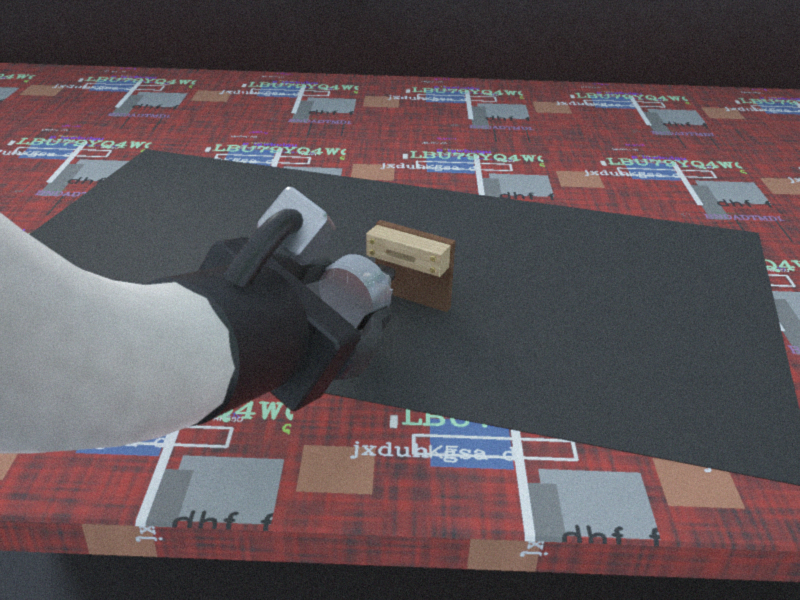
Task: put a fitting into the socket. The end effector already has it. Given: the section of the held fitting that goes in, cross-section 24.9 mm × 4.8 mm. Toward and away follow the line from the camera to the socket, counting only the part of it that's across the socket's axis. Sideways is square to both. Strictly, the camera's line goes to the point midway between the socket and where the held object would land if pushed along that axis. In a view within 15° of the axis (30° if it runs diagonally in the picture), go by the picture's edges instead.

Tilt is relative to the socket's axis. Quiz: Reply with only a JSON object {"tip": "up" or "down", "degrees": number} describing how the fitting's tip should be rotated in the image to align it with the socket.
{"tip": "up", "degrees": 4}

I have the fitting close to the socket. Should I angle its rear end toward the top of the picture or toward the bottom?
Bottom

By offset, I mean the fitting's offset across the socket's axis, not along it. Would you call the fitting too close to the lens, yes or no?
No

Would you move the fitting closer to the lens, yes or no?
Yes

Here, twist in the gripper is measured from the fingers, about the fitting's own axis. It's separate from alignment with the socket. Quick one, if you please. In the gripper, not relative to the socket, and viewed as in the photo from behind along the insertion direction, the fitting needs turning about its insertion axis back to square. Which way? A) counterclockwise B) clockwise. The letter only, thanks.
B

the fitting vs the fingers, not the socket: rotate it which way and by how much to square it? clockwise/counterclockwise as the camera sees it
clockwise, 23°

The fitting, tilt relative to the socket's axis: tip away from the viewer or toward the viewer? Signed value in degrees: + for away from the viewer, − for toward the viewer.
-2

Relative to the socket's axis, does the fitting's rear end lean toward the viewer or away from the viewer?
Away

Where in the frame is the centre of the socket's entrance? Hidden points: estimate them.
[400, 255]

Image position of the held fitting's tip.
[387, 267]

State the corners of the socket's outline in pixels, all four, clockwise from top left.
[385, 248], [415, 257], [415, 263], [385, 254]

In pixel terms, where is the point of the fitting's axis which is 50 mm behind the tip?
[346, 297]

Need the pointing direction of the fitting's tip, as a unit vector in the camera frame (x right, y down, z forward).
[0.55, -0.44, 0.71]

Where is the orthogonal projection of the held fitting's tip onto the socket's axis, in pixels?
[394, 261]

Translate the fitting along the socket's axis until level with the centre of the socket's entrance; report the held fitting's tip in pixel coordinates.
[393, 262]

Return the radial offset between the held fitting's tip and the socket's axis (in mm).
9 mm
